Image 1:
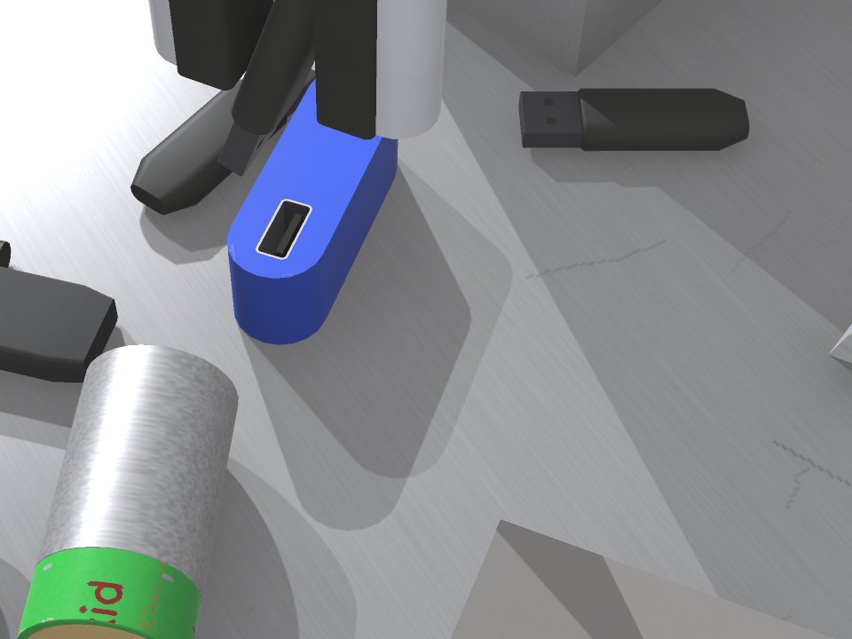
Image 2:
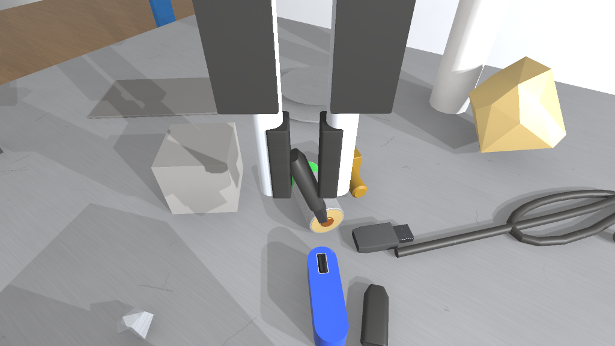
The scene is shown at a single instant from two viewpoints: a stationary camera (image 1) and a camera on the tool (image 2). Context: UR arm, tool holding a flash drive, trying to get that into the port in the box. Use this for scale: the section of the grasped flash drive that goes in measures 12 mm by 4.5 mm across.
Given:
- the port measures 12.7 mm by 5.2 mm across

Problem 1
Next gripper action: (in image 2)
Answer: Tilt the flash drive's top 18.8° right and 2.5° away from the camera, pivoting on its tip. Twist it 4.8° counterclockwise, as seen from its top. Move the flash drive 1 mm right and 11 mm towards the camera. Then push it straight in.
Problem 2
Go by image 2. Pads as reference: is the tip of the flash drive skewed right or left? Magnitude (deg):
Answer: Right, 18.9°
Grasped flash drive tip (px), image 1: (246, 145)
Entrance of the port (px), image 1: (284, 229)
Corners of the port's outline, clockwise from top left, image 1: (284, 200), (311, 207), (284, 258), (256, 250)
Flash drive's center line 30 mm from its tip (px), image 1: (297, 27)
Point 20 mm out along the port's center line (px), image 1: (279, 151)
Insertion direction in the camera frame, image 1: [-0.03, 0.61, 0.79]
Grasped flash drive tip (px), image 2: (322, 214)
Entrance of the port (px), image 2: (322, 263)
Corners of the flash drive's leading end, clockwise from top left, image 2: (318, 206), (326, 204), (327, 222), (319, 224)
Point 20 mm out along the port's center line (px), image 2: (323, 244)
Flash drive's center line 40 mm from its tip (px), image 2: (298, 164)
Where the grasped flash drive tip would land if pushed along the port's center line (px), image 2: (320, 246)
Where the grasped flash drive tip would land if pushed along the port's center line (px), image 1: (257, 273)
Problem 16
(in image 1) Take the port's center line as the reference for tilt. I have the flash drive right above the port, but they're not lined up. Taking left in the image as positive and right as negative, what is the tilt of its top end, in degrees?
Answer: -16.6°
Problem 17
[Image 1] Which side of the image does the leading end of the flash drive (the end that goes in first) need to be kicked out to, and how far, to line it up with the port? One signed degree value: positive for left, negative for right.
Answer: -16.6°
